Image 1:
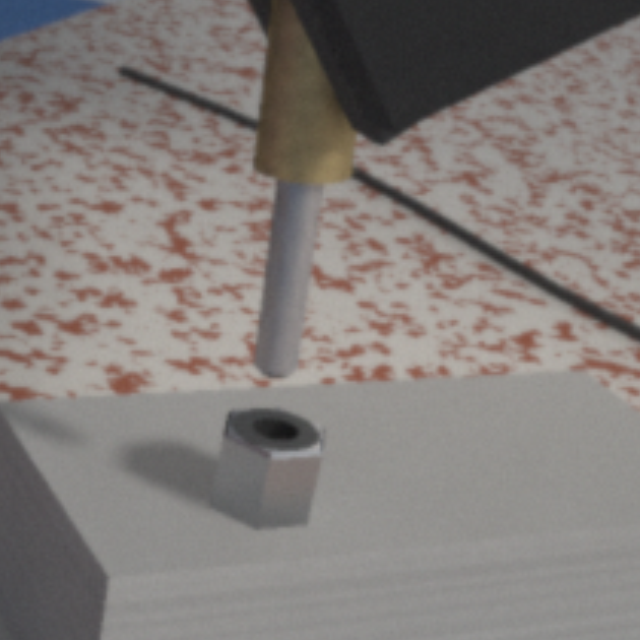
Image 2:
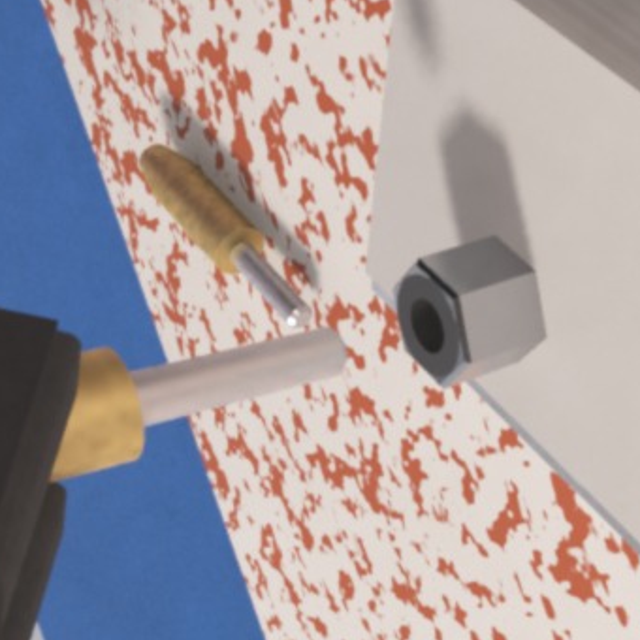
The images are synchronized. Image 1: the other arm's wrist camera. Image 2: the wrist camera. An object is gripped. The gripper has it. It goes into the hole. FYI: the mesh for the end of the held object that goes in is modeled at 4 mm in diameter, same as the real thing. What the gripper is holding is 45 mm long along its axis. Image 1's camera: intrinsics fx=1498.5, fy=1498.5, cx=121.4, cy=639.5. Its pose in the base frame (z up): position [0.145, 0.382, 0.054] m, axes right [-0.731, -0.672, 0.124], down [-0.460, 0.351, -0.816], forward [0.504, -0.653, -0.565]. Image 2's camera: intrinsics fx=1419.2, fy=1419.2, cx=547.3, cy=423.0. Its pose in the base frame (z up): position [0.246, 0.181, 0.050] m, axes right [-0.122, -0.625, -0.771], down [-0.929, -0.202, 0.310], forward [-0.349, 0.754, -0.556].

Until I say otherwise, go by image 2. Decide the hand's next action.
Tilt the object's tail end 4° down in the image, pivoting on its tip. Shift the object 2.8 mm towards the camera. Then guide it straight in.
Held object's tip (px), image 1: [274, 372]
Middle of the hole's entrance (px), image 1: [275, 429]
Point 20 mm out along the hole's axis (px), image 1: [317, 222]
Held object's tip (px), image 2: [337, 349]
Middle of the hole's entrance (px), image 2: [427, 325]
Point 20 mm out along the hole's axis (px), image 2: [198, 401]
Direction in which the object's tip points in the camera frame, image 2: [0.78, -0.24, 0.58]
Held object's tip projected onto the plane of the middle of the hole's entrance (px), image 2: [409, 326]
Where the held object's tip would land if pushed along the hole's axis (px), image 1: [261, 439]
